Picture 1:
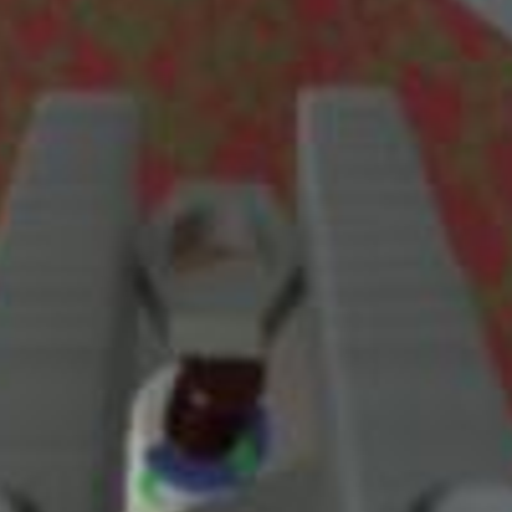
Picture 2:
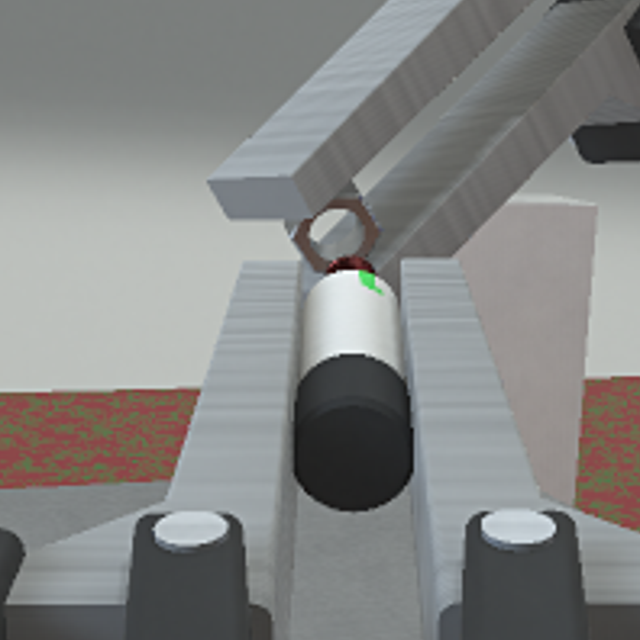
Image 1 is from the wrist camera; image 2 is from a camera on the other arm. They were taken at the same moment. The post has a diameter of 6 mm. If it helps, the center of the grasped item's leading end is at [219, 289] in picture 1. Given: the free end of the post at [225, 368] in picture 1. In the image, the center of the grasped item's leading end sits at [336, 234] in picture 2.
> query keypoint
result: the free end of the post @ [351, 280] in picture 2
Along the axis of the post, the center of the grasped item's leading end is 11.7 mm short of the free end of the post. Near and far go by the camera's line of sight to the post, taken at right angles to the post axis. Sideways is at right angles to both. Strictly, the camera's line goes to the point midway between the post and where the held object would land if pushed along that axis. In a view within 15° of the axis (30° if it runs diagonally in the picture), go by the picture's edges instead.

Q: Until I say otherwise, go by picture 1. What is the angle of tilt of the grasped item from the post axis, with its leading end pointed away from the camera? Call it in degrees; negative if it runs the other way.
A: -3

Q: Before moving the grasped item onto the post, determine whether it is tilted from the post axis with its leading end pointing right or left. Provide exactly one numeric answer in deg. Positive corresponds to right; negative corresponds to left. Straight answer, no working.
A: 11
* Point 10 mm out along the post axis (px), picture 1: [249, 312]
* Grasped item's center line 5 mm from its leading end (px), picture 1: [218, 249]
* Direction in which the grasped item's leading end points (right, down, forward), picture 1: [0.05, 0.60, 0.80]
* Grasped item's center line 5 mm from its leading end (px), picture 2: [329, 219]
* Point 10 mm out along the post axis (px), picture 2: [350, 252]
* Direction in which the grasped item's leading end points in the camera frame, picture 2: [0.15, 0.33, -0.93]
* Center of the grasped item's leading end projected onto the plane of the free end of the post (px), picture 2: [336, 266]
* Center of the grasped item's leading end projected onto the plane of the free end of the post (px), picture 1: [193, 356]
